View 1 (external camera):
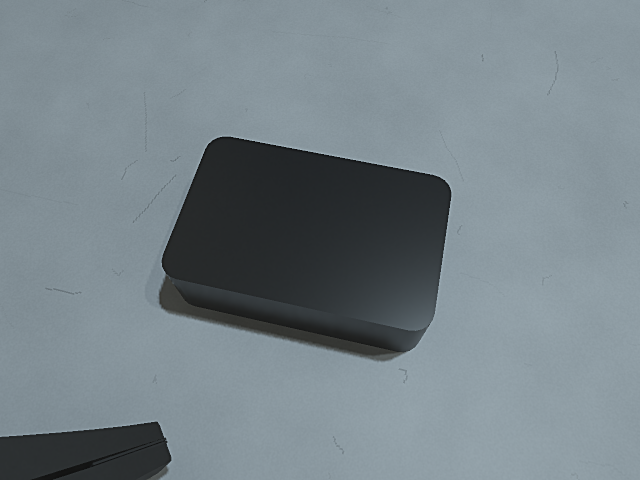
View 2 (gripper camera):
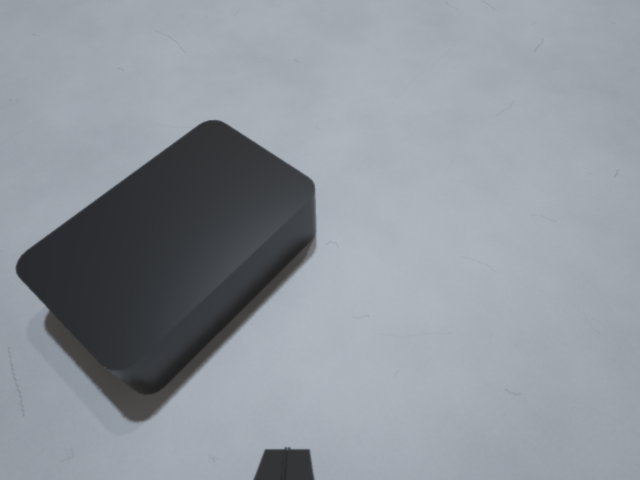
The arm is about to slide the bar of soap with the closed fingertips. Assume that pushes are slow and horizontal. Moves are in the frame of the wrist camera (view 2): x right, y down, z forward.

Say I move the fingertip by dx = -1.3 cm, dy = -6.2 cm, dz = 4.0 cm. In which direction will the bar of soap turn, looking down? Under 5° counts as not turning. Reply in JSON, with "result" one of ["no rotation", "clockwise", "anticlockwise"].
{"result": "anticlockwise"}

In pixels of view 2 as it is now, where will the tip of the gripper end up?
[258, 230]

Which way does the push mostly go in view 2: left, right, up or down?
up

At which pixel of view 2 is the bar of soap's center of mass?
[183, 244]
